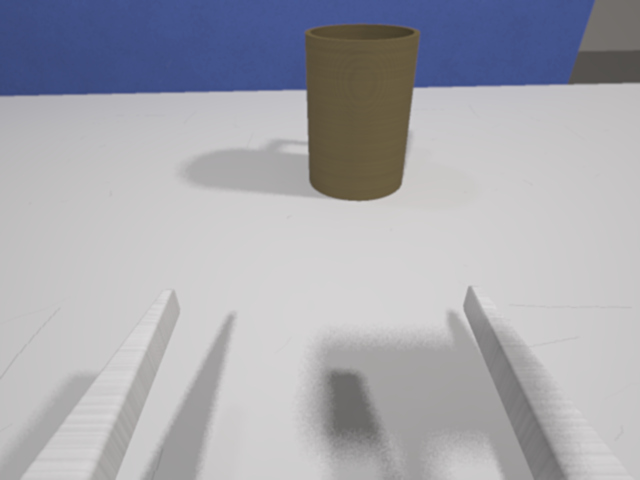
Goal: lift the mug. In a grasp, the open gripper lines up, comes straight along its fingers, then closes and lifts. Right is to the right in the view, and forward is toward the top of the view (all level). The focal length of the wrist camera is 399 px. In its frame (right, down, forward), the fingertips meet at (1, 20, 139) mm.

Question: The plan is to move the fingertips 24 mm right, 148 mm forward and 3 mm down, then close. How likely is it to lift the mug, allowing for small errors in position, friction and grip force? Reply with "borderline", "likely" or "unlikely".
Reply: unlikely

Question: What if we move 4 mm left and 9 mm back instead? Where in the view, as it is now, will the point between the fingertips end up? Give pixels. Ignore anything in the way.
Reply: (309, 316)

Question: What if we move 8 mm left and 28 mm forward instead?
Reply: (300, 249)

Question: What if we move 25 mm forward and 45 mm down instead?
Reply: (322, 331)

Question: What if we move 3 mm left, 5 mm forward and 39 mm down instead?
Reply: (316, 359)

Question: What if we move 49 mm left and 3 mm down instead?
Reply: (183, 305)

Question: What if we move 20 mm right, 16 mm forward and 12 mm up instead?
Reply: (375, 242)

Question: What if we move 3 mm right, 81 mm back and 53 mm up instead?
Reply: (345, 467)

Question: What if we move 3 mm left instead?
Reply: (313, 297)
